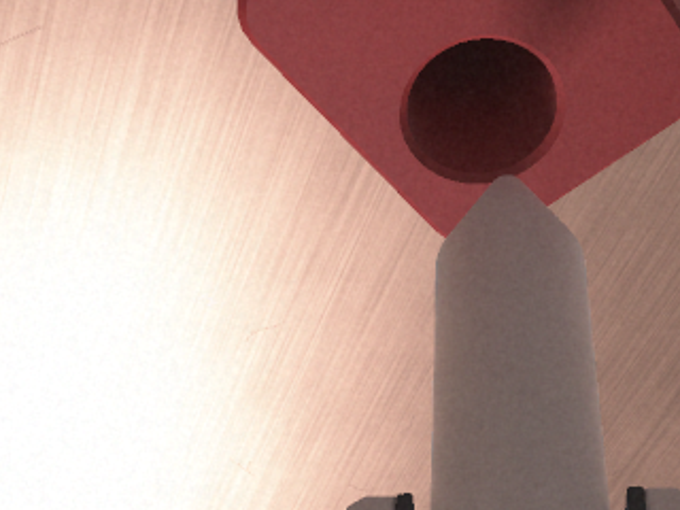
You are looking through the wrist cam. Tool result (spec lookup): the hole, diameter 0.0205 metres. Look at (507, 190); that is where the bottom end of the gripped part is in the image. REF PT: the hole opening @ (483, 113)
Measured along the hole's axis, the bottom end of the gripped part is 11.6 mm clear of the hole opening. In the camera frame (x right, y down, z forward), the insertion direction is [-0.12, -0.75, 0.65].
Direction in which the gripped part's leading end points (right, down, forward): [-0.02, -0.75, 0.66]
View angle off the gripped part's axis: 35.2 degrees
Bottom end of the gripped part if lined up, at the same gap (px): (494, 162)
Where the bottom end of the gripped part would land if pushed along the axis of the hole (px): (496, 140)

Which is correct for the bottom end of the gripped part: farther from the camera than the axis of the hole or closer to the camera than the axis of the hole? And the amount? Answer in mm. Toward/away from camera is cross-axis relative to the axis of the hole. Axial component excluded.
4.6 mm farther

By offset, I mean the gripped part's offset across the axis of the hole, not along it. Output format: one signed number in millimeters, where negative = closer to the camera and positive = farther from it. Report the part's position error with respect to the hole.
4.6

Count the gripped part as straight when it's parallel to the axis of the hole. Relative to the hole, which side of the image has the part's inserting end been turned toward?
Right

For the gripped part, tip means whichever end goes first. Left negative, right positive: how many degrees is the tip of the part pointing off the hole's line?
6.1°

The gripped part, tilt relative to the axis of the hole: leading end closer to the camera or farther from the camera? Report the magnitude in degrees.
1.5 degrees farther

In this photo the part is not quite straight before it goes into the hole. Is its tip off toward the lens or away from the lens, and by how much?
Away from the lens, 1.5°

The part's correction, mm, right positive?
-0.9 mm

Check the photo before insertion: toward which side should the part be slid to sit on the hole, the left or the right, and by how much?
The left, 0.9 mm
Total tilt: 6.2 degrees
